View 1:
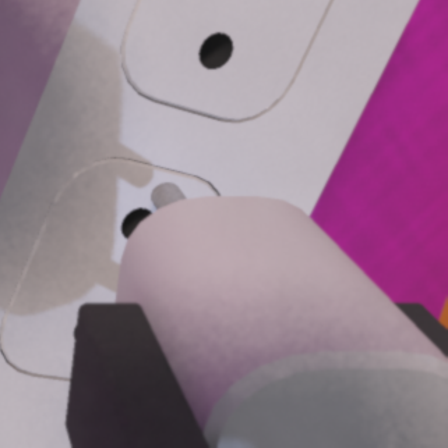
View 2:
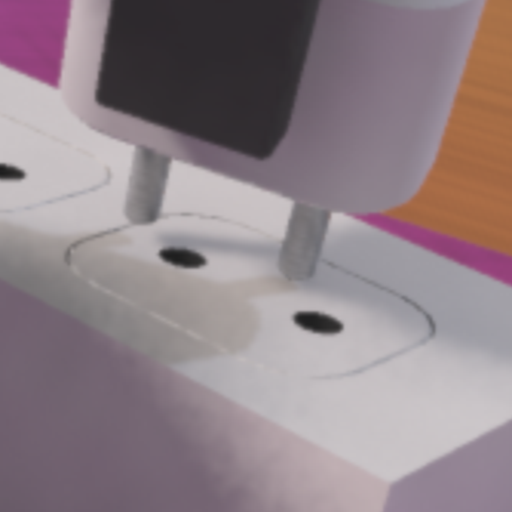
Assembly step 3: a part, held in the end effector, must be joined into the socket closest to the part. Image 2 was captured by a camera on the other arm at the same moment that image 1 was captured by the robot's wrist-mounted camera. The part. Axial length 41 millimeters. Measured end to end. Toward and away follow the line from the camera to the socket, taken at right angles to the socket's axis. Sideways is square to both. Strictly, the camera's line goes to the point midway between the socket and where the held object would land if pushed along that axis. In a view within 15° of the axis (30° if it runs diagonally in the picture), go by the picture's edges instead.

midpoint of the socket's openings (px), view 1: (113,278)
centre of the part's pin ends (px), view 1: (155,247)
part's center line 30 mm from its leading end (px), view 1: (256,422)
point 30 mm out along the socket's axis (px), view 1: (253,440)
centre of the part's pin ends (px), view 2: (217,243)
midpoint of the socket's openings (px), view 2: (248,289)
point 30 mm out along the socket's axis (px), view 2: (308,28)
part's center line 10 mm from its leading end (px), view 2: (234,170)
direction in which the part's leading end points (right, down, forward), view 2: [-0.08, 0.73, 0.68]
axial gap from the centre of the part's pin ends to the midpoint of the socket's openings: 2.0 mm
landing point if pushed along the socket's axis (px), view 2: (213,259)
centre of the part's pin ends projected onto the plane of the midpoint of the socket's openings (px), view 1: (148,240)
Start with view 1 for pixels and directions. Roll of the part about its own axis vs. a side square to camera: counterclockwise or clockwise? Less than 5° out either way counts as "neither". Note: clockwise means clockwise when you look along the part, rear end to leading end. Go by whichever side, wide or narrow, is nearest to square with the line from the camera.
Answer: clockwise
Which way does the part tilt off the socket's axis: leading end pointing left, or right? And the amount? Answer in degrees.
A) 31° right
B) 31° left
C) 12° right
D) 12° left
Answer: C
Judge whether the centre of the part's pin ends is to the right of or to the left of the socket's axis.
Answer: right
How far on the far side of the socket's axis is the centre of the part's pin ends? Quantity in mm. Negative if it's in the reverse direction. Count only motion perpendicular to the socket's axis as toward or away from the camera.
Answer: -0.9
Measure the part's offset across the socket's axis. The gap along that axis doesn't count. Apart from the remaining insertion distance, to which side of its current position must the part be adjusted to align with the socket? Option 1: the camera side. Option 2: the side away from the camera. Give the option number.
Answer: 2
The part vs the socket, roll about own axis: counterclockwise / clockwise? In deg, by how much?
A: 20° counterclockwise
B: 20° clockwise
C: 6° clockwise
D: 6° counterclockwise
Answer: A
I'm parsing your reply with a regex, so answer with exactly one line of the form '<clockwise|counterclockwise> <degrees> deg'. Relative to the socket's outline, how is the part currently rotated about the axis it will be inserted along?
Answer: counterclockwise 20 deg
